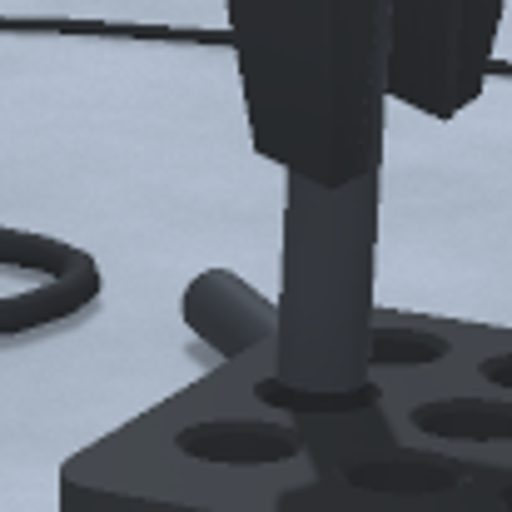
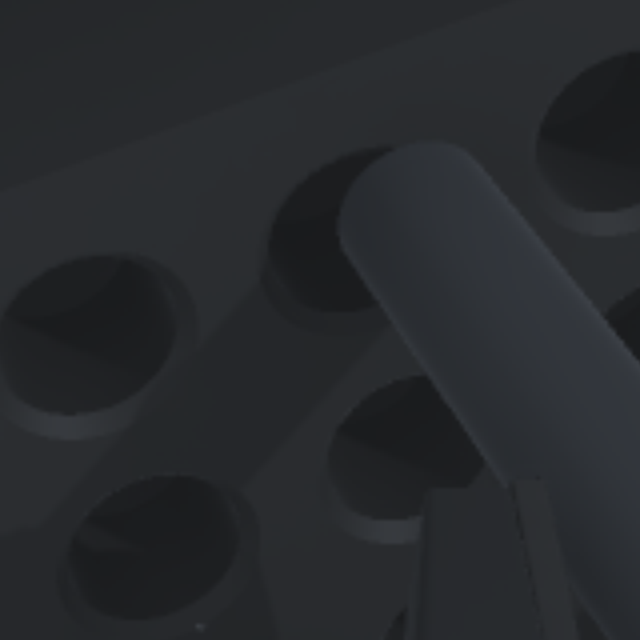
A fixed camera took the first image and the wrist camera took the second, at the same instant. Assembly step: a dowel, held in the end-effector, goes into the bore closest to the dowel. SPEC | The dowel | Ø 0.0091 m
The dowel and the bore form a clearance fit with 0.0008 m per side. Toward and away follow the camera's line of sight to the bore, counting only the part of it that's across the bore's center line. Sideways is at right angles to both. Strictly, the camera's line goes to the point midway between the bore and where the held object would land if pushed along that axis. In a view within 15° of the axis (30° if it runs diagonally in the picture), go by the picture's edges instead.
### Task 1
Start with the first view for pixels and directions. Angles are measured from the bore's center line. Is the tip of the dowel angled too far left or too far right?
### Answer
Too far left
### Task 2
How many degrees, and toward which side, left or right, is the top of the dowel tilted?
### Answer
2 degrees, right
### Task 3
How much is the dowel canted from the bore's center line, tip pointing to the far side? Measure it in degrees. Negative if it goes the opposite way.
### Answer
-1
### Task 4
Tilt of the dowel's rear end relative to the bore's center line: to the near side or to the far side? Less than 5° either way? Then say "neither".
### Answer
neither
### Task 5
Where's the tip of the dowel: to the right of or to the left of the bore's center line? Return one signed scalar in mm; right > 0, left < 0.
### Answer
0
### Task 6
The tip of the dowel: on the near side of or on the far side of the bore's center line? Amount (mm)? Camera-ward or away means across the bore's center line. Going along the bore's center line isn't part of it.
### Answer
Far side, 3 mm
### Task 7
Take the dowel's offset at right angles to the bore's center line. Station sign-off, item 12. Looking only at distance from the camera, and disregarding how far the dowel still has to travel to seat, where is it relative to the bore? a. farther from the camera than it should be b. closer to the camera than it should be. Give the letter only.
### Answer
a
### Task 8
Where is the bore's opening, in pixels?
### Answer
x=317, y=392
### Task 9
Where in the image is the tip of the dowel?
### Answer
x=321, y=378
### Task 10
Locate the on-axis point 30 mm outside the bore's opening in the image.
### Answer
x=325, y=92
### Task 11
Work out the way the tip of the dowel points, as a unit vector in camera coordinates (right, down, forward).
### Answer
[-0.07, 0.97, 0.24]
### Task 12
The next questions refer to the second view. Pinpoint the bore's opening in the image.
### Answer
x=363, y=243
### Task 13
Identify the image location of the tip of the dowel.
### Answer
x=413, y=210
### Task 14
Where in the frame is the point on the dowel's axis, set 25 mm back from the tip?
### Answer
x=623, y=494
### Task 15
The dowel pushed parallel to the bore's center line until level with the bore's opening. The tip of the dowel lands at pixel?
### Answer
x=411, y=207
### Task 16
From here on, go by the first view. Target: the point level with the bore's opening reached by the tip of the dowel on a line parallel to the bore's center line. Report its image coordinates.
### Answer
x=320, y=381
